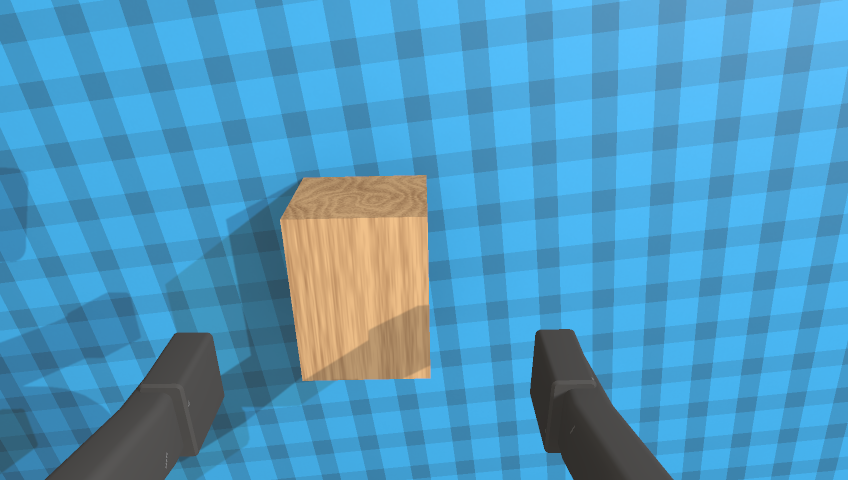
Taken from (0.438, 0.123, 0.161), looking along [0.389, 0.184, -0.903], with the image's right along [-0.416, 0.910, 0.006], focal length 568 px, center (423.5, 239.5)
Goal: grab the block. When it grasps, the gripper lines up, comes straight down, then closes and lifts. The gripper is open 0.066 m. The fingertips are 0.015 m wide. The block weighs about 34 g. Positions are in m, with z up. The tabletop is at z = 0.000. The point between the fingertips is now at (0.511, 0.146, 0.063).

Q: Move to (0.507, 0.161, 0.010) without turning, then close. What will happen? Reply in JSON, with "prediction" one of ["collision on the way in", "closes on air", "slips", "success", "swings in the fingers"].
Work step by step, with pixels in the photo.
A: Open fingertips: (330, 258) and (551, 256)
Their height above the table: 0.010 m
Way in: a finger hits the block at (319, 319).
Answer: {"prediction": "collision on the way in"}
